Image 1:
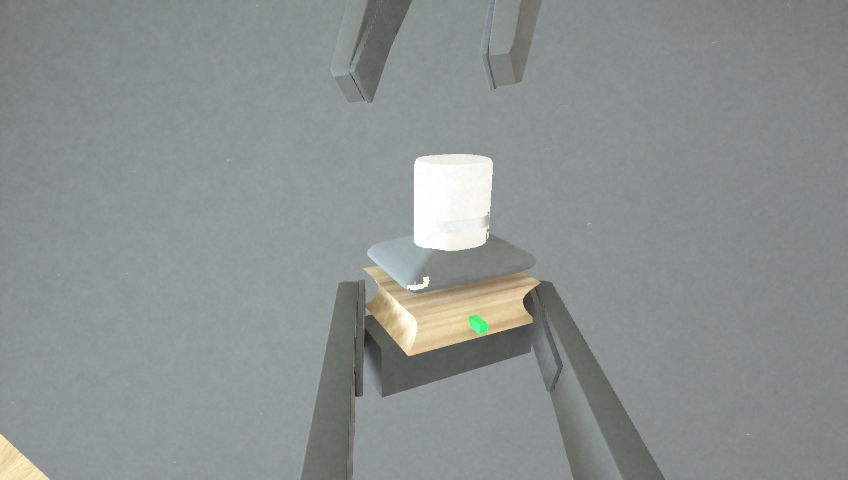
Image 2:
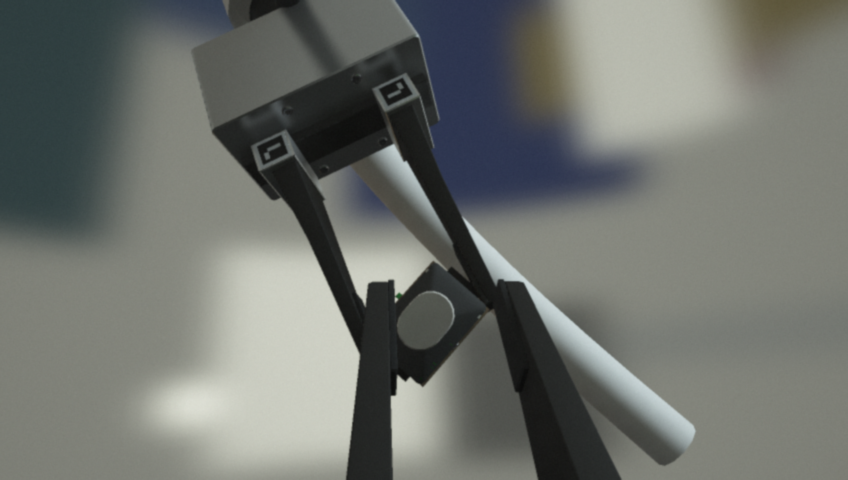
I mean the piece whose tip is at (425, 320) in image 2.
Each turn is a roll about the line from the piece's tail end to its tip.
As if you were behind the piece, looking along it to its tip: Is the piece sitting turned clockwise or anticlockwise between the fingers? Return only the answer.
clockwise
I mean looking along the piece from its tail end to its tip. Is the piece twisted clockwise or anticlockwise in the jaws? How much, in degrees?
22 degrees clockwise
